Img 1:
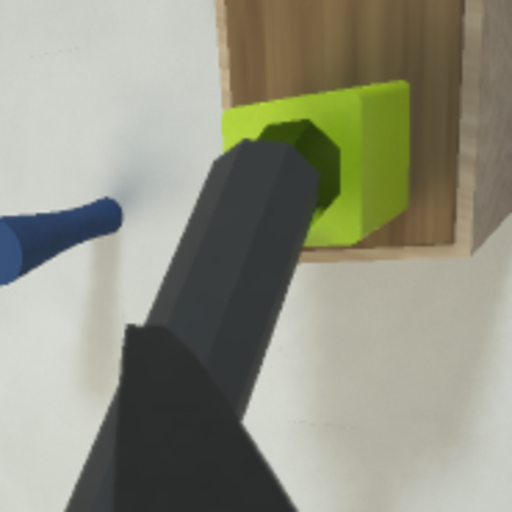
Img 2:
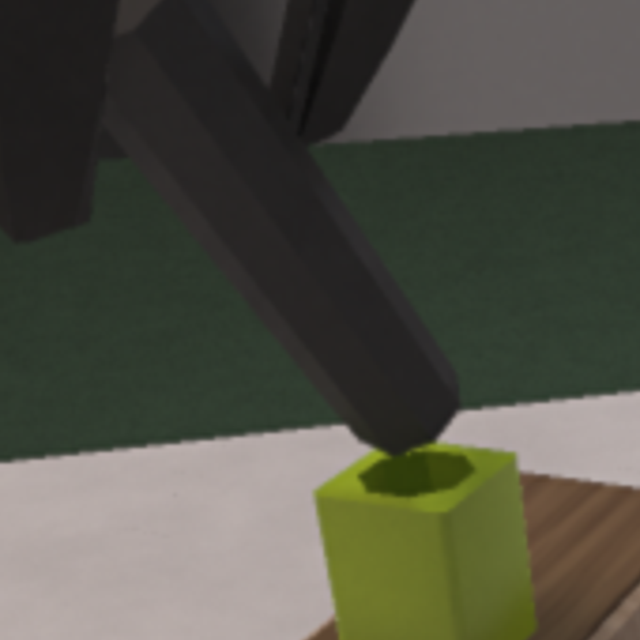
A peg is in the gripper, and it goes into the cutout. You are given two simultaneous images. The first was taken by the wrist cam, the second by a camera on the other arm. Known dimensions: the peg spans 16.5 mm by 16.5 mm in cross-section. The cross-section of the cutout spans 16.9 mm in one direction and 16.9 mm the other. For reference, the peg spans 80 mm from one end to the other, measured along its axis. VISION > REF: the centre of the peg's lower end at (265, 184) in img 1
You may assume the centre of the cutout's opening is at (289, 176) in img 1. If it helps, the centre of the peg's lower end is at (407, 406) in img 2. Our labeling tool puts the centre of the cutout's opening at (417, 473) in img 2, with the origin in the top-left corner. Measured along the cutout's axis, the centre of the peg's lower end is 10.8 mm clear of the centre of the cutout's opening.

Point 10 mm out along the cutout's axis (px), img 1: (267, 184)
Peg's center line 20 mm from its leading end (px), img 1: (228, 280)
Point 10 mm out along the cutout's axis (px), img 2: (408, 412)
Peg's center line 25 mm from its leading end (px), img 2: (332, 303)
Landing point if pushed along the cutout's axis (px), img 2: (417, 472)
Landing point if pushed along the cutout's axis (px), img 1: (289, 175)

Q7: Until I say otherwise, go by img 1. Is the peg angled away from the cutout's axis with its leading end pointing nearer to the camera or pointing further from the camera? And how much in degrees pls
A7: 9.3 degrees nearer

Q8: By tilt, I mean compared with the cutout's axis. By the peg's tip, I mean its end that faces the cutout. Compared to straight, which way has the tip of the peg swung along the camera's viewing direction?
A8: Toward the camera

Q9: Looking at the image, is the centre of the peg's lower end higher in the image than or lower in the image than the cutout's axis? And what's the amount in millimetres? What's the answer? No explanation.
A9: 0.1 mm higher

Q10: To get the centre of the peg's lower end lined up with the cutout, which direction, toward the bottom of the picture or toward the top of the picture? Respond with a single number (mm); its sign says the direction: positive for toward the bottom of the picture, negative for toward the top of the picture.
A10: 0.1

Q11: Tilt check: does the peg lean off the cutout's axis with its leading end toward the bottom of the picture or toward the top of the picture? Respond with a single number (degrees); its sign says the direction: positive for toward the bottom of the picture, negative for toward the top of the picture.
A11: -33.5

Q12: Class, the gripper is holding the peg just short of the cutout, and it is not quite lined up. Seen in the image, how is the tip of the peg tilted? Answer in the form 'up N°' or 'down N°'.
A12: up 33.5°

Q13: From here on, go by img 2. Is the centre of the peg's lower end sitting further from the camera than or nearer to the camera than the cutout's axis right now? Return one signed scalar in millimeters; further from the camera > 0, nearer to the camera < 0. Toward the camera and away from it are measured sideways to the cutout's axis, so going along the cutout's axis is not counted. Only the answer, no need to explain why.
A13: 0.1

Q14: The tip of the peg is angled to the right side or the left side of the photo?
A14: It is angled to the right side.
